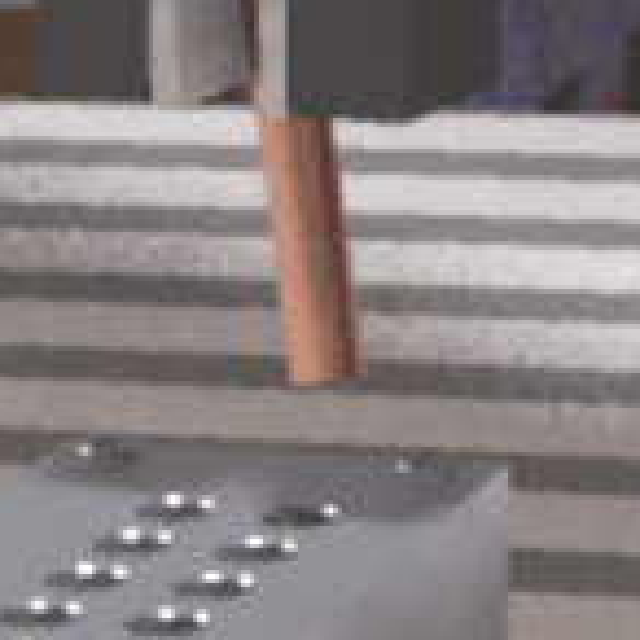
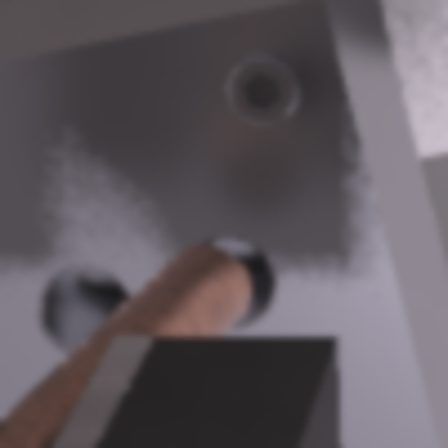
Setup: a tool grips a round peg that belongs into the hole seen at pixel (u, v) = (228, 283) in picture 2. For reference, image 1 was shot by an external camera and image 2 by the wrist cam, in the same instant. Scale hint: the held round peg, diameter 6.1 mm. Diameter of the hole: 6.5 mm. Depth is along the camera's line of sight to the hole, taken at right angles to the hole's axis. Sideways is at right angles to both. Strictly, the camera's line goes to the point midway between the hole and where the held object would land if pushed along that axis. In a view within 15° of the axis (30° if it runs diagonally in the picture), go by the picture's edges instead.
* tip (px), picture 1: [327, 376]
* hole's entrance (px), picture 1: [297, 516]
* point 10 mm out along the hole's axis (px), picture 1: [296, 397]
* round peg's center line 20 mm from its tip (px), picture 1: [296, 132]
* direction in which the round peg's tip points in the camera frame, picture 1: [0.16, 0.96, 0.24]
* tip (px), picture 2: [206, 287]
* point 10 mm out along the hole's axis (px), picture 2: [202, 337]
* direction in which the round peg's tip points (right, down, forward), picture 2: [0.14, -0.22, 0.97]
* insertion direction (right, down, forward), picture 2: [-0.01, -0.25, 0.97]
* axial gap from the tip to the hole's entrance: 10.9 mm
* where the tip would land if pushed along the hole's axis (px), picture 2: [235, 231]
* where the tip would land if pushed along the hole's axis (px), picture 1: [329, 505]
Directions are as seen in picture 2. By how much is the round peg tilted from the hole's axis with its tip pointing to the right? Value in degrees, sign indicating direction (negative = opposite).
+9
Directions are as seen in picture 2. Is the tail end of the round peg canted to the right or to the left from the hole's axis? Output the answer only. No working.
left
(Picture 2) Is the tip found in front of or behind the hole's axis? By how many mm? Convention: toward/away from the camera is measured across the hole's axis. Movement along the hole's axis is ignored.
in front, 3.9 mm
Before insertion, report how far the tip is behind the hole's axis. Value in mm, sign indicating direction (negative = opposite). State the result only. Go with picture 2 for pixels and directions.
-3.9
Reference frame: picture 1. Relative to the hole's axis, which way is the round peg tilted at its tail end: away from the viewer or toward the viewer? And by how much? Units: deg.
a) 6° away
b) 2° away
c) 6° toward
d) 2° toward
a
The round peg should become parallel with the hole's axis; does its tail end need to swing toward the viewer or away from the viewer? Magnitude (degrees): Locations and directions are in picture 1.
toward, 6°
